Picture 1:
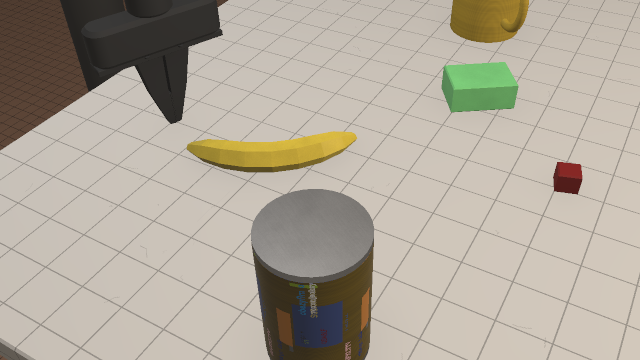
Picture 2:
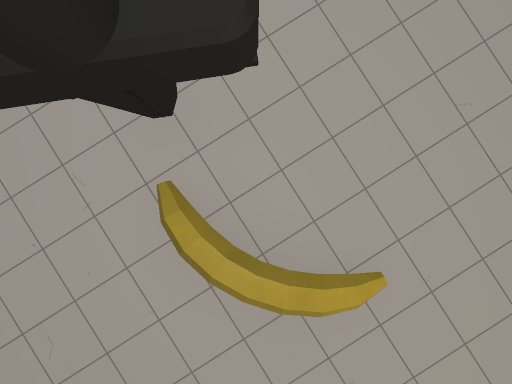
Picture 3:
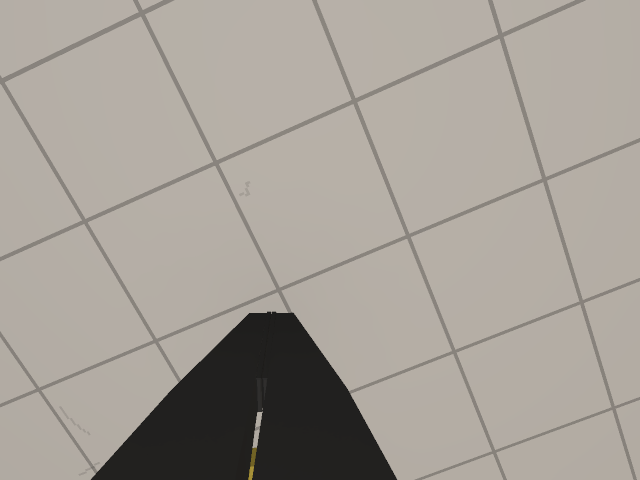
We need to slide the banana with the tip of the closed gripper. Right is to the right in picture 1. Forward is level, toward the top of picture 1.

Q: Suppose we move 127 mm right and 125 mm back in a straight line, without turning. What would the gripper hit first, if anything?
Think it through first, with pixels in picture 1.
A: Path of the gripper's tip: (174, 120) to (294, 201)
Height above the table: 6 mm to 6 mm
After 49 mm, a finger hits the banana at (200, 143).
Answer: The banana
